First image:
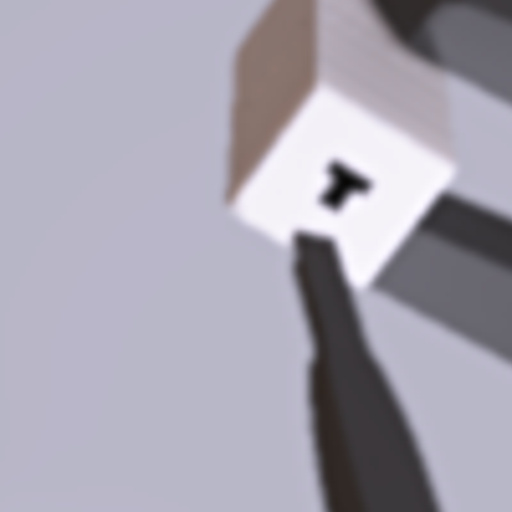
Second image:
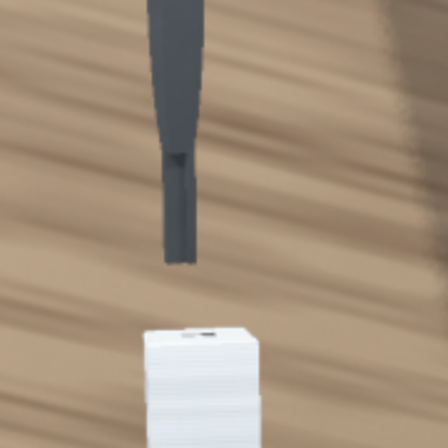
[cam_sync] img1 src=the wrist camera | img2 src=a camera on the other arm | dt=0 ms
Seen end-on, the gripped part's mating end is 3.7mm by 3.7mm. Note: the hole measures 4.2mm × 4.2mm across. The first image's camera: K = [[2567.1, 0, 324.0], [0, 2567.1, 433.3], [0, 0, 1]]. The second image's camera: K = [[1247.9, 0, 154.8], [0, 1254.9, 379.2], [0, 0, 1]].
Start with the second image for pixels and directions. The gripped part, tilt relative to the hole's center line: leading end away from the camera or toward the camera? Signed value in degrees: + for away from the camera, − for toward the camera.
11
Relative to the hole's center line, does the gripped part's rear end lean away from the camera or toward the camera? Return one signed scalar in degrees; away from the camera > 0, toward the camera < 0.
-11
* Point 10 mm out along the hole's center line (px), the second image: (196, 257)
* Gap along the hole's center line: 9.4 mm
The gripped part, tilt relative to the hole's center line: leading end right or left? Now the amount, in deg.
1° left
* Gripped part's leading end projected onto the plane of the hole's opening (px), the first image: (307, 196)
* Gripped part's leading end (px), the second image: (179, 262)
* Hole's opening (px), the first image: (340, 189)
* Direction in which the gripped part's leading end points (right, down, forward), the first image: [-0.16, -0.60, 0.78]
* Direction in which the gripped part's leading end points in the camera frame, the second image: [0.02, 0.94, 0.33]
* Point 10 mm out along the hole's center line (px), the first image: (341, 245)
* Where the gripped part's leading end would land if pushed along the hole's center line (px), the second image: (181, 333)
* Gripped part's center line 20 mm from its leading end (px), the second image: (176, 106)
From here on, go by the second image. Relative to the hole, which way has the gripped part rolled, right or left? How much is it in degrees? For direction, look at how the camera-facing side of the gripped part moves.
Unclear from this view: somewhere between 2° right and 31° right. I'd look again from closer, or from another side.
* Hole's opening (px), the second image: (198, 334)
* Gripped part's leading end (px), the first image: (307, 249)
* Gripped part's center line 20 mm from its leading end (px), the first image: (349, 396)
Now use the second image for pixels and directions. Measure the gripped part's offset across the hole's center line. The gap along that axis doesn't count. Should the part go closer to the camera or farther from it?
Closer
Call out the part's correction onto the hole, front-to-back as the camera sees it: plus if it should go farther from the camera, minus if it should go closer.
-1.8 mm
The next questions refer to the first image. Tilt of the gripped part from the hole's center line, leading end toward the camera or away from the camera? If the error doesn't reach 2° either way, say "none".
Toward
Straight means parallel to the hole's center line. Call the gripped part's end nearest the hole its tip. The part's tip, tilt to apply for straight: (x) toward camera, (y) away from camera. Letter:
y
